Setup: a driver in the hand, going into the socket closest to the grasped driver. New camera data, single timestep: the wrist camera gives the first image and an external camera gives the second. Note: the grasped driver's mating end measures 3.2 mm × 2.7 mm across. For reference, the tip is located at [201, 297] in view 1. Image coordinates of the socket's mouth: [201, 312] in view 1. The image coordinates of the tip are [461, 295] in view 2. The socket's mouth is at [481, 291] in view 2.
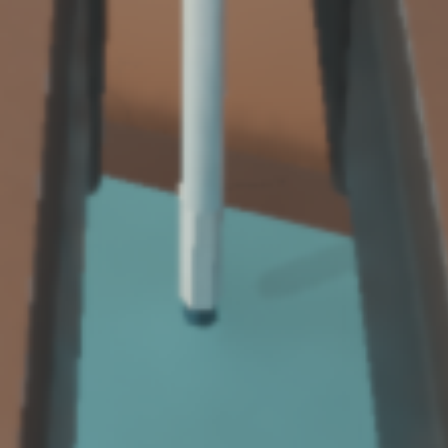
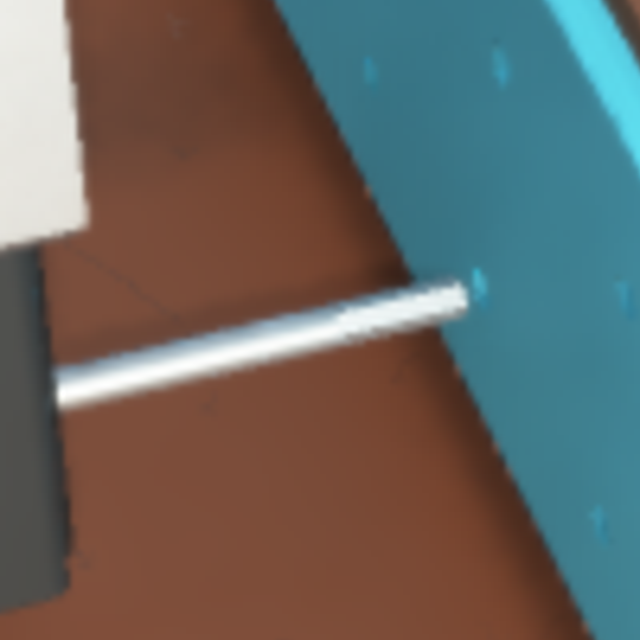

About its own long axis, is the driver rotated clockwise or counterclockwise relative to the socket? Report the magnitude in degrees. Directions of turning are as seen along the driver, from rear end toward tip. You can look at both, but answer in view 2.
Hard to tell from this view: somewhere between 2° counterclockwise and 31° counterclockwise. A closer look or another angle would help.
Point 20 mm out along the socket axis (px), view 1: [203, 112]
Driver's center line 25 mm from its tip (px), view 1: [204, 41]
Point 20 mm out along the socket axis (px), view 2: [224, 351]
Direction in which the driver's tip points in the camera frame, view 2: [0.92, -0.21, 0.33]
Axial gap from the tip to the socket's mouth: 1.6 mm
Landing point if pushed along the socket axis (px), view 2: [481, 291]
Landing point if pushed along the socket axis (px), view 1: [201, 312]
